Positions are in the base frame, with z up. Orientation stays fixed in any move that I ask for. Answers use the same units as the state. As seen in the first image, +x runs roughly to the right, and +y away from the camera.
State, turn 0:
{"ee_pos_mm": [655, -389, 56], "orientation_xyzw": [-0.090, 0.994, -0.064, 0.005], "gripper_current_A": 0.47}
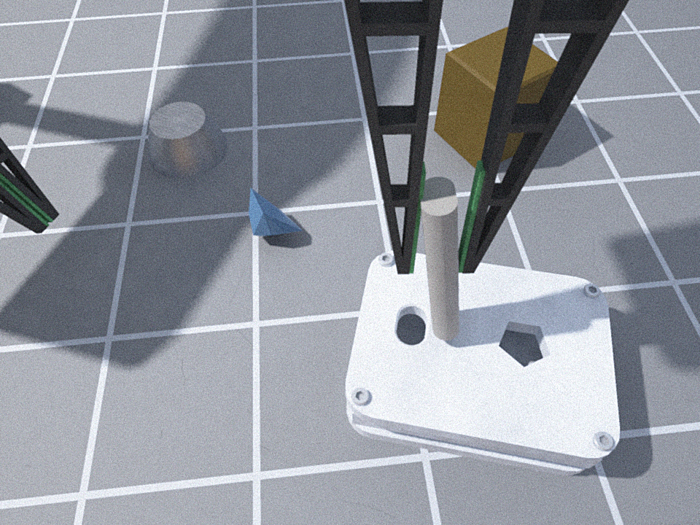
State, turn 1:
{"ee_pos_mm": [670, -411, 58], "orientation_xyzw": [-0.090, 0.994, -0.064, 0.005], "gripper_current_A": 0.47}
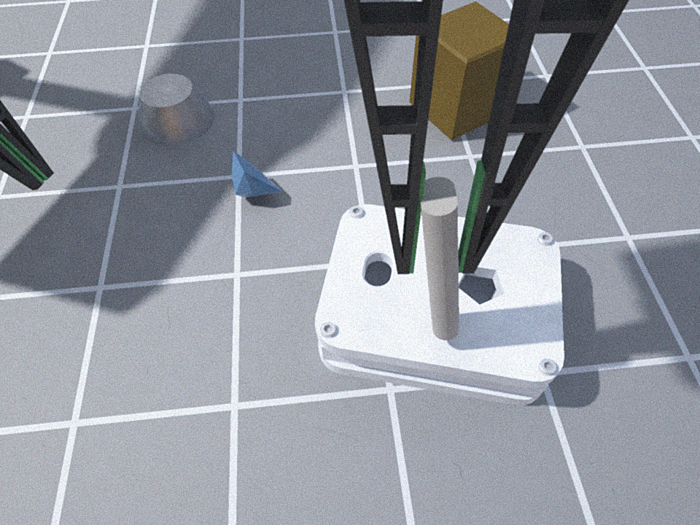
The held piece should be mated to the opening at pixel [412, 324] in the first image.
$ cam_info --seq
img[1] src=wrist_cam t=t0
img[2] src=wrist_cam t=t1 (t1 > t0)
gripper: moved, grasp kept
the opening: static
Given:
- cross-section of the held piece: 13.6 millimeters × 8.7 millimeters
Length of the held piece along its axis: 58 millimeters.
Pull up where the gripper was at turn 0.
[655, -389, 56]
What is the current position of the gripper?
[670, -411, 58]
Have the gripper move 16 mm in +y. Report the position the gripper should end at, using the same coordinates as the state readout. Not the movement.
[670, -395, 58]
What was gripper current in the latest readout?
0.47 A
